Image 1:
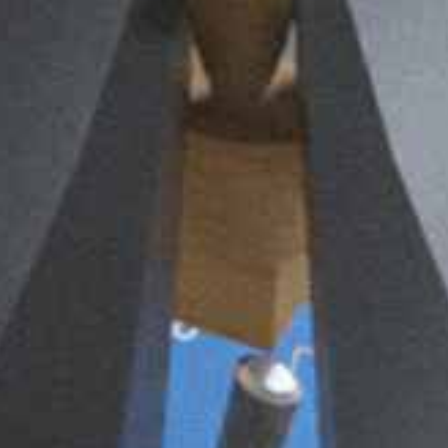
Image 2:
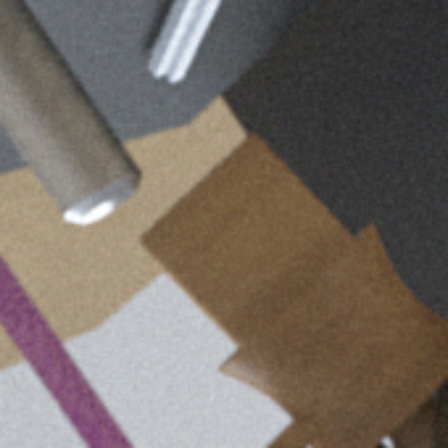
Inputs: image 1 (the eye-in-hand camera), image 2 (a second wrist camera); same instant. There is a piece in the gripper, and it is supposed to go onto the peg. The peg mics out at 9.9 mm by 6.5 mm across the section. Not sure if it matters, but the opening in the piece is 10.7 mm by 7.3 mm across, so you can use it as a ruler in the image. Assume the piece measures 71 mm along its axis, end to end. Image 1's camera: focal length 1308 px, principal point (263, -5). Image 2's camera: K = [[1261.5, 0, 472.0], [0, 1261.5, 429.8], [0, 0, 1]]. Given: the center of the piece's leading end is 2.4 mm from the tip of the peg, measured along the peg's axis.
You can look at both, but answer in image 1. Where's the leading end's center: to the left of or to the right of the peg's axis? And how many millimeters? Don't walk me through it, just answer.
Left, 7.4 mm
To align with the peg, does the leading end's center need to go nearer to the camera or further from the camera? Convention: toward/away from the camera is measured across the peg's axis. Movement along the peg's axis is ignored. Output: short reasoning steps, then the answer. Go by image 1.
Image 1: leading end at (233, 299), peg at (270, 373)
Image 2: leading end at (195, 191), peg at (110, 205)
Let g be the gap along the axis, d the offset away from image 1's camera, and s the offset to the right in image 1
s ≈ -7.4 mm
In image 1 it looks 8.0 mm out along the axis: 0.55 g + 0.84 d + 0.03 s = 8.0
In image 2 it looks 3.7 mm out along the axis: 0.98 g + 0.21 d + 0.04 s = 3.7
Solving: g = 2.3 mm, d = 8.3 mm
Answer: Nearer
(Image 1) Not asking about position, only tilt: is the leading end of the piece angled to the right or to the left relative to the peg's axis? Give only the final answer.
Right
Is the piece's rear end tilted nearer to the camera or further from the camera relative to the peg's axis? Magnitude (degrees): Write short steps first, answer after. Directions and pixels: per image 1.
If it were straight, the piece would be seen about 36° from end-on
It's seen about 45° from end-on
Its rear end leans 45 - 36 = 9° further from the camera, so its leading end points nearer to the camera
Answer: Further, 9°
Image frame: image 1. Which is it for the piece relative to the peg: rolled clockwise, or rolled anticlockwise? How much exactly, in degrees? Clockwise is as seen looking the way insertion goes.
Anticlockwise, 6°
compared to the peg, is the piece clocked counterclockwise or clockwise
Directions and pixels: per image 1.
counterclockwise
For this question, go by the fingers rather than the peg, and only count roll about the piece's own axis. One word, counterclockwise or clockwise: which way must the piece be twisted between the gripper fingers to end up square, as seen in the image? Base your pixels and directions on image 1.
counterclockwise
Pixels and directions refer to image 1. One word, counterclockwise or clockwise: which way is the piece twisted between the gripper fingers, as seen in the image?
clockwise
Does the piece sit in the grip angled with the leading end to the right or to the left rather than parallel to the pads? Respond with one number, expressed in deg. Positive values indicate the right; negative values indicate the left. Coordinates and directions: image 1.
-3
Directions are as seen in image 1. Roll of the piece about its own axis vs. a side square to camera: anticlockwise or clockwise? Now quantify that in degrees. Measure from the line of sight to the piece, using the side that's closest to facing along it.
Clockwise, 23°
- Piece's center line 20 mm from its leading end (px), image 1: (235, 188)
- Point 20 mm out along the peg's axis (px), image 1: (295, 286)
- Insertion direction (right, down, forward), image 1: [-0.15, 0.74, 0.66]
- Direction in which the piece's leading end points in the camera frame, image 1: [-0.03, 0.85, 0.53]
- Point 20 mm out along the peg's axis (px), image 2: (213, 355)
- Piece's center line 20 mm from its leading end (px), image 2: (314, 316)
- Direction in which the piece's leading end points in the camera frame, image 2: [-0.67, -0.71, -0.21]
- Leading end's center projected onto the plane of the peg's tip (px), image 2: (183, 174)
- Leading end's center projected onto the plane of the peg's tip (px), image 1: (230, 309)
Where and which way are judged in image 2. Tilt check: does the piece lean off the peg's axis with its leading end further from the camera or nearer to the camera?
Nearer
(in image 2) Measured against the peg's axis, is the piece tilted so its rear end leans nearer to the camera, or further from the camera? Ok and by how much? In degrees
Further, 7°
